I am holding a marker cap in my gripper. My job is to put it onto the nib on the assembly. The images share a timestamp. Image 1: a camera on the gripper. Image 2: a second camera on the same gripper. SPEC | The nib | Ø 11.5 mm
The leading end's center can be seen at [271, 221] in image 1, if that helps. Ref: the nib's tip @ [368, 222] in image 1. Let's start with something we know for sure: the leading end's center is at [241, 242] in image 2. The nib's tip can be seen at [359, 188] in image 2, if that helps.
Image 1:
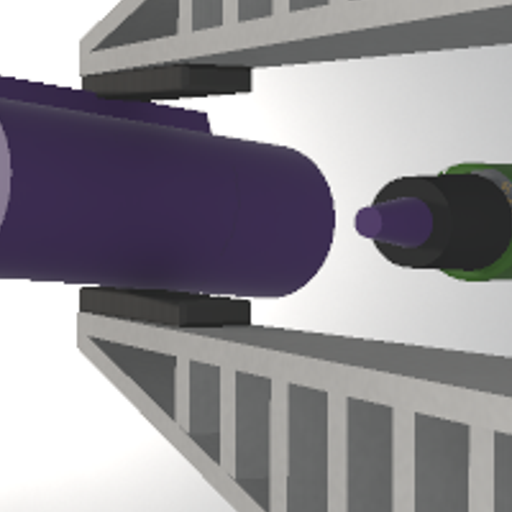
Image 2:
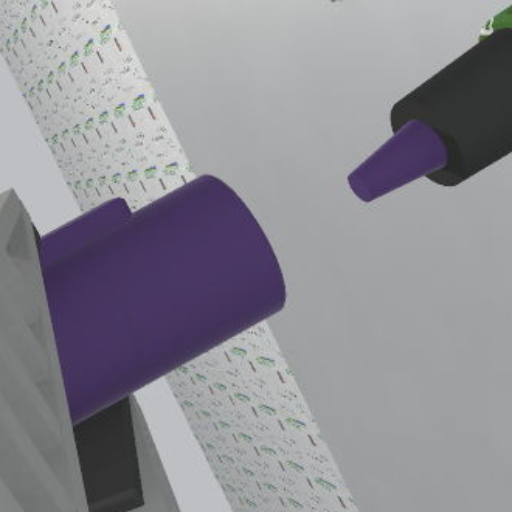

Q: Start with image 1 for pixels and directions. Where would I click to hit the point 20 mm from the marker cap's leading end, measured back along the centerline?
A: [145, 206]

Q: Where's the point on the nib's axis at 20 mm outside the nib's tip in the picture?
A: [257, 222]

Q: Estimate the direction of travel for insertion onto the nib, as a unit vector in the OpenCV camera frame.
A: [0.77, 0.04, 0.64]

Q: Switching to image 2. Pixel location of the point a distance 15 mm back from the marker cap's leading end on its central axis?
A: [117, 310]

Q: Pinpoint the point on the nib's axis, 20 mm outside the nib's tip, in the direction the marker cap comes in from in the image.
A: [196, 295]

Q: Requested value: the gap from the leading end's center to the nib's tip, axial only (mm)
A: 12.1

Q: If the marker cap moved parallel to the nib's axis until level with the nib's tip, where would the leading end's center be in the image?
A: [336, 179]

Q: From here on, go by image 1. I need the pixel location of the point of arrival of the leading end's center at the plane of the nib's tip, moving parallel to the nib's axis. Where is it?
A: [336, 221]

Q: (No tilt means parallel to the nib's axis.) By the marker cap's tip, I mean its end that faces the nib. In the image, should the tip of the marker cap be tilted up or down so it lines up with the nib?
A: up

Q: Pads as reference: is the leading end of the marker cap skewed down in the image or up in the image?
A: down

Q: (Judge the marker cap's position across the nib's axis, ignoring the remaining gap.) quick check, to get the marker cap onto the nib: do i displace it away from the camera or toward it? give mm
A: toward the camera, 4.0 mm

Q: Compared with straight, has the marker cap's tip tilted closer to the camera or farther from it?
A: Closer to the camera.

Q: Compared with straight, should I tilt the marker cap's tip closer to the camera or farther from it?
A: Farther from the camera.
